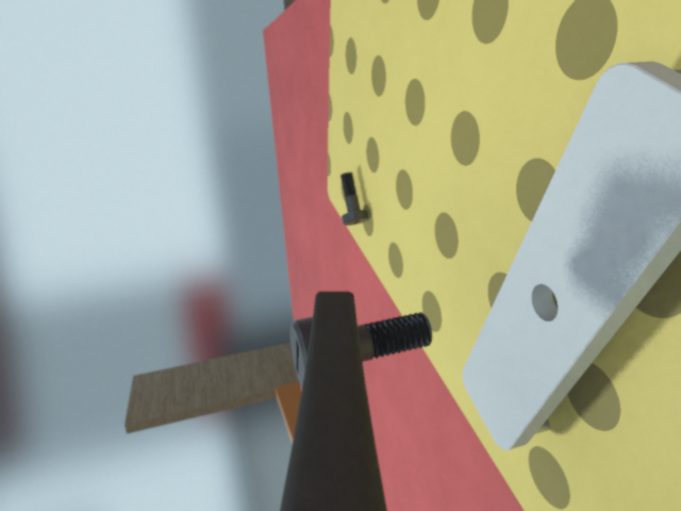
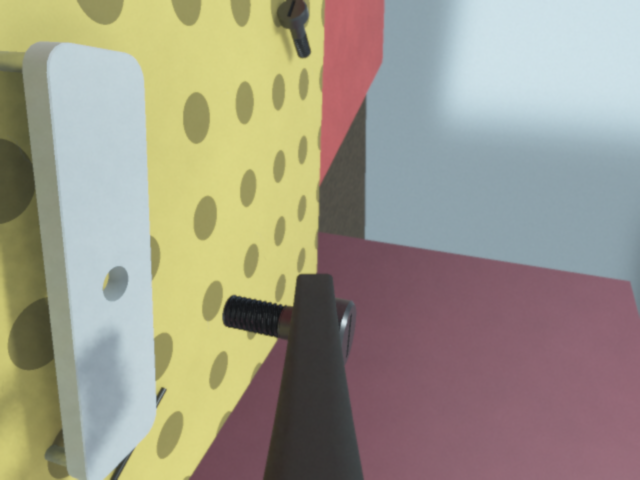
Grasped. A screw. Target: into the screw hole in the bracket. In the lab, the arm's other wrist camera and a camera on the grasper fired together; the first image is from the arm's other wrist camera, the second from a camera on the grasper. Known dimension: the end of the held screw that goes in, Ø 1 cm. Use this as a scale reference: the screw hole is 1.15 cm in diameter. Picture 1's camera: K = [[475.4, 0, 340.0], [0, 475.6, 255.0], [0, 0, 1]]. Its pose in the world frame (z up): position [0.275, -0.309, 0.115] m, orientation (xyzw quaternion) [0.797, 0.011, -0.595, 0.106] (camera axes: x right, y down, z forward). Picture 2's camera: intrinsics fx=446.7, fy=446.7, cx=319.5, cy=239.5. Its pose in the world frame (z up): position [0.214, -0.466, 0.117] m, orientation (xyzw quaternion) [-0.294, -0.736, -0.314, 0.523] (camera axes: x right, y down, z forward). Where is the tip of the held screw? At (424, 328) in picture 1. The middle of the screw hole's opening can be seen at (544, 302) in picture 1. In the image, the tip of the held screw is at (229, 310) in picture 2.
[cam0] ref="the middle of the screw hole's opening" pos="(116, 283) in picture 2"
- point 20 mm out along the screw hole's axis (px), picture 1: (486, 315)
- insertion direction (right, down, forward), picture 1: [0.95, -0.16, 0.27]
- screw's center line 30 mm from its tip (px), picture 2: (327, 331)
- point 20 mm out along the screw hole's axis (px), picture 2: (170, 295)
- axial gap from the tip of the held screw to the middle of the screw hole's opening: 40 mm
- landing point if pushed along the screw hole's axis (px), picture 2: (115, 285)
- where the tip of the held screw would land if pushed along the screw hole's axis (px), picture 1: (545, 302)
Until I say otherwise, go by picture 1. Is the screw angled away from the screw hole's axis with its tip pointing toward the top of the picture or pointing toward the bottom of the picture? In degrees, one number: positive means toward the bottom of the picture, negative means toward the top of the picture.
0
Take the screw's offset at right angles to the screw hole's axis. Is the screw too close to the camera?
Yes.
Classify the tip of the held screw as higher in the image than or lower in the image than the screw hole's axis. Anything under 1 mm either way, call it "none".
none
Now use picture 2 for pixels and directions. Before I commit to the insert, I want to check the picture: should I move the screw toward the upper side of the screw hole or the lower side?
Move it toward the upper side in the picture.
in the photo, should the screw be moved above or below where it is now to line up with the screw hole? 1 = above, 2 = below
1
